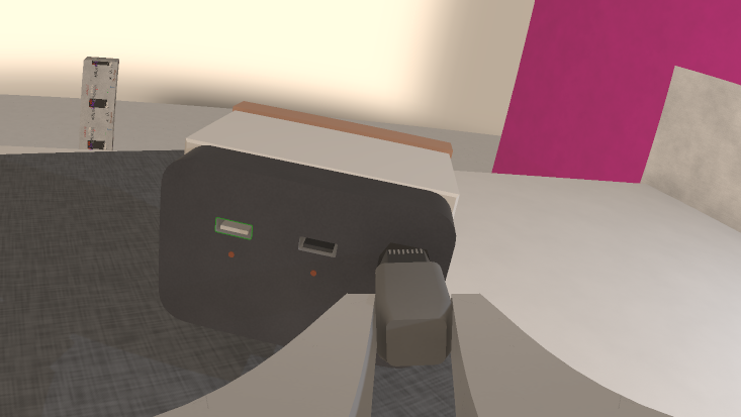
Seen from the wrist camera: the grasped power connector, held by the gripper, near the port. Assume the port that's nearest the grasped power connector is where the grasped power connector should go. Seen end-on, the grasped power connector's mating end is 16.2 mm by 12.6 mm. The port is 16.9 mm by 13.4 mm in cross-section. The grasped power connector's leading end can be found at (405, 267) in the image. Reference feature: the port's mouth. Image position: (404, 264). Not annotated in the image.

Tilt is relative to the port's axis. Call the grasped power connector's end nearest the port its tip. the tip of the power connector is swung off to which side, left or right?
left

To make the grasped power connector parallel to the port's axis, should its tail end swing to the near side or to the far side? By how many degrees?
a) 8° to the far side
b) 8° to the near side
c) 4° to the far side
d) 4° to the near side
c

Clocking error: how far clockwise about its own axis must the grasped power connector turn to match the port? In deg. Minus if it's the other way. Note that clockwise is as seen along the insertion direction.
12

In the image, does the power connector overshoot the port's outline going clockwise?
No.
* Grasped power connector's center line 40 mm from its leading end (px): (414, 330)
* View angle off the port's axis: 27°
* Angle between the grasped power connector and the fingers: 5°
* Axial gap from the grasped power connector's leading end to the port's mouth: 1.9 mm
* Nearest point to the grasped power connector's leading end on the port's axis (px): (404, 267)
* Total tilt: 5°
